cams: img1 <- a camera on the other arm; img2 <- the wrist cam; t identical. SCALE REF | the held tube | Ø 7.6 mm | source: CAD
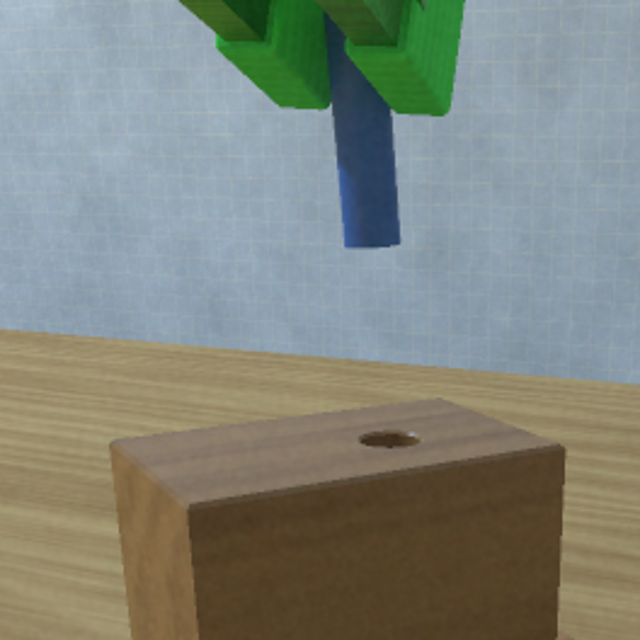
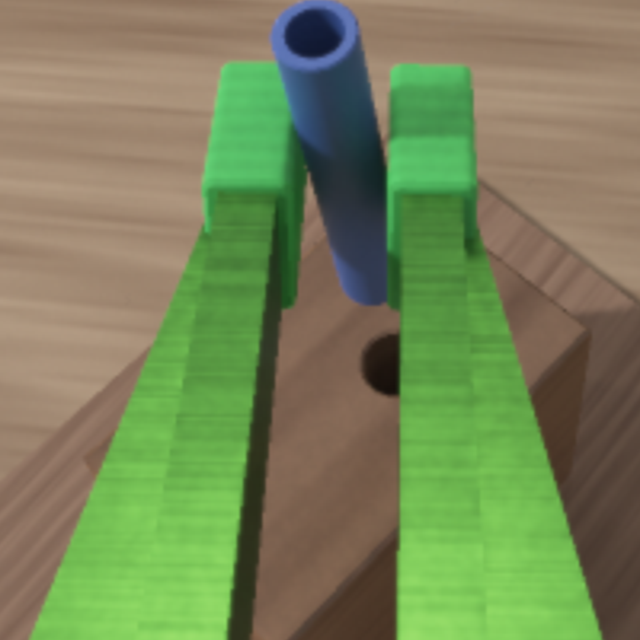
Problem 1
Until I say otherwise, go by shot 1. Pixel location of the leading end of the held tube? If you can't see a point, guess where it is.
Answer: [372, 245]
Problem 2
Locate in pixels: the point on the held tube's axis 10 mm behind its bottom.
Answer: [366, 165]
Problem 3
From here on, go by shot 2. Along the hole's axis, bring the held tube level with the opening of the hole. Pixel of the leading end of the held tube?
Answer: [384, 375]
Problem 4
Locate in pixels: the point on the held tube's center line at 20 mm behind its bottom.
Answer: [352, 187]
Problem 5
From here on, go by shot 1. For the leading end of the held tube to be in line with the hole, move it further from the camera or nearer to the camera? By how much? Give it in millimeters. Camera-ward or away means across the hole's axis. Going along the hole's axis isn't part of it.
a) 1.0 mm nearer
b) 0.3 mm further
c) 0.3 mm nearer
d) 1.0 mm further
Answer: d
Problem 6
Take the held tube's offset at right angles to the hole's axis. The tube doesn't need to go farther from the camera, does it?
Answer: Yes, it does.
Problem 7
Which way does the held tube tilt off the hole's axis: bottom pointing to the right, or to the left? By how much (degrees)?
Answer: 4° right
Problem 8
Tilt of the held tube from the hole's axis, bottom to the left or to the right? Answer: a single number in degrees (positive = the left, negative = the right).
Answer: -4
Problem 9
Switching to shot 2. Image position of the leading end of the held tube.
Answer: [373, 274]
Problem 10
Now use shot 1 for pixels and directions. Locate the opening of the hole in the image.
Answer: [390, 438]
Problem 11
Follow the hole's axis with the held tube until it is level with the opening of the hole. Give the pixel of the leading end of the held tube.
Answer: [376, 440]
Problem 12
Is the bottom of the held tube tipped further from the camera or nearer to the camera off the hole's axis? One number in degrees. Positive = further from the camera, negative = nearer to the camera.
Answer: 1
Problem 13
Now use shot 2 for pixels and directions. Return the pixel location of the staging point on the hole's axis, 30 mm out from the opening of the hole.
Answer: [386, 247]
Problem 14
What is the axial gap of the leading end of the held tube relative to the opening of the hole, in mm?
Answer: 26.8
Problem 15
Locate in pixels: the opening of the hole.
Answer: [397, 363]
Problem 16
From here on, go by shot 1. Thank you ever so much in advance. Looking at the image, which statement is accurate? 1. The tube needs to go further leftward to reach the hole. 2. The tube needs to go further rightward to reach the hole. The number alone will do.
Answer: 2
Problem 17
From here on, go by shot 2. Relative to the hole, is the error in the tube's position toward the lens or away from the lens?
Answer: Toward the lens
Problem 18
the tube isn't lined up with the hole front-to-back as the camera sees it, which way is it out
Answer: forward, toward the camera
